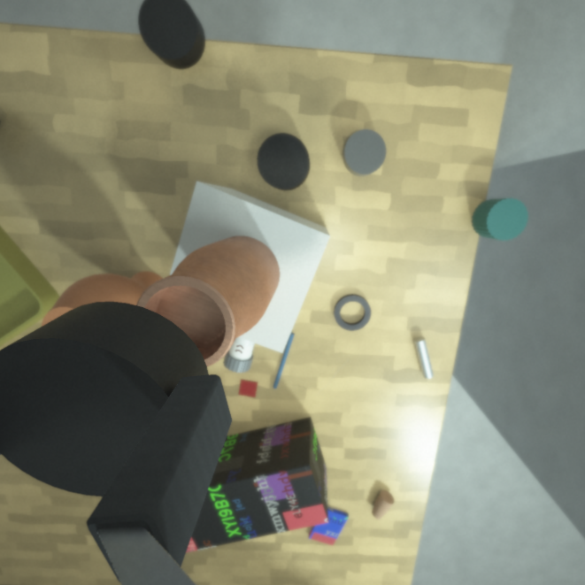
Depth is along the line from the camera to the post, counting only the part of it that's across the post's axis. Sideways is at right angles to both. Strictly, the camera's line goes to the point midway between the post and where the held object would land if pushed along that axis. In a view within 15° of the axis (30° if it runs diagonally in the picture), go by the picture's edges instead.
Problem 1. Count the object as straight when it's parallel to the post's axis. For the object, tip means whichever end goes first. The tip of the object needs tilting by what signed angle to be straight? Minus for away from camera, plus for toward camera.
-5°

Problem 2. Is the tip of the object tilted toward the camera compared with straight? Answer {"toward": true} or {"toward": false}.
{"toward": true}

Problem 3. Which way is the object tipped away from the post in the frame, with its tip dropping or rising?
rising

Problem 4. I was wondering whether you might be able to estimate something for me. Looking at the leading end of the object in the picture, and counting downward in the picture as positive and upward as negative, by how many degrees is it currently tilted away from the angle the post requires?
-4°

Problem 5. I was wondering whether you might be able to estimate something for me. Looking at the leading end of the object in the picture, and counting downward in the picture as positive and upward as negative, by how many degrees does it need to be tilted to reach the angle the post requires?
+4°
